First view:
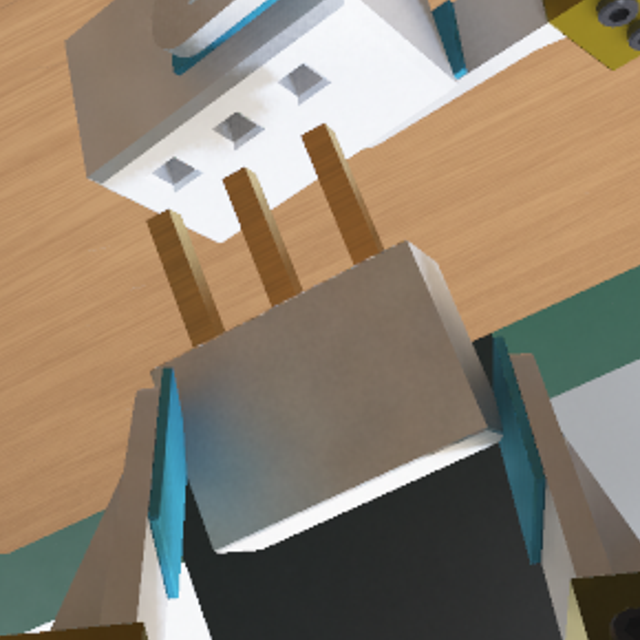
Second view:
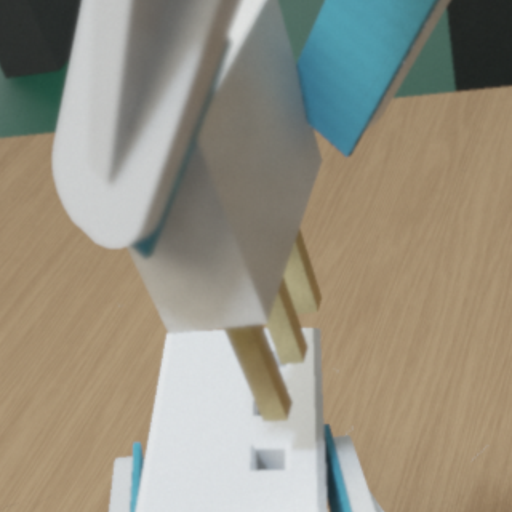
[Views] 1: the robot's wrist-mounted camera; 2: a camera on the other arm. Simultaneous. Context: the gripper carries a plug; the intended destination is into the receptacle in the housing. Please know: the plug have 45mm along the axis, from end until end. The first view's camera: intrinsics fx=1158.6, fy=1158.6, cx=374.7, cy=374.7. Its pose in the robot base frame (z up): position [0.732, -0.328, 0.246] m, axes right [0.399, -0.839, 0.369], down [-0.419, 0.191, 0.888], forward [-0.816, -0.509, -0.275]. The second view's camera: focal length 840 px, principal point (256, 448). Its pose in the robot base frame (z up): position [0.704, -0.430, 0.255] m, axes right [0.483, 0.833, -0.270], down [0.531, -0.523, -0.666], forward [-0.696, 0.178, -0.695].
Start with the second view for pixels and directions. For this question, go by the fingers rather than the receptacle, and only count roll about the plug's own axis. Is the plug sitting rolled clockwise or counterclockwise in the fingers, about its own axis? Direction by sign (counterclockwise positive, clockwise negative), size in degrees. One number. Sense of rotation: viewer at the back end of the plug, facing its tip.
21.0

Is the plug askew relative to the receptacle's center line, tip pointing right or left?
right

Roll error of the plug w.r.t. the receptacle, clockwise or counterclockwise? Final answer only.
clockwise

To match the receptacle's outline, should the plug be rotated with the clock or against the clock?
against

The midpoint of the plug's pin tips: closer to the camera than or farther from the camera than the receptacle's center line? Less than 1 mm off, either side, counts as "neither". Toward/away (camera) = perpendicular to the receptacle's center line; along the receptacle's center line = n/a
closer

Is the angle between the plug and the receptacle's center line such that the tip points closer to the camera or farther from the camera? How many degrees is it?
0.7° closer
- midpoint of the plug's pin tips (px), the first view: (239, 176)
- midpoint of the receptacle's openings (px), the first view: (235, 131)
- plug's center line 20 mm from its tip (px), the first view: (292, 311)
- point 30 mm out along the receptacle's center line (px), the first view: (279, 313)
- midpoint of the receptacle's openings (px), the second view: (271, 402)
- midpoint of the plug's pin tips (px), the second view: (294, 355)
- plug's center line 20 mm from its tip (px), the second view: (254, 244)
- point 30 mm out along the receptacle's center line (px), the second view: (260, 239)
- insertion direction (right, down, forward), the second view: [0.06, 0.70, 0.71]
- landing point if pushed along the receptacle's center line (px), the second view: (296, 408)
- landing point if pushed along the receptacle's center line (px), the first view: (224, 113)

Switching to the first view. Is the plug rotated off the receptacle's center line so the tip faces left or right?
left

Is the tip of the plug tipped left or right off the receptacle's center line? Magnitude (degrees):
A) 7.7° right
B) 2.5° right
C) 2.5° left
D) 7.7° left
D
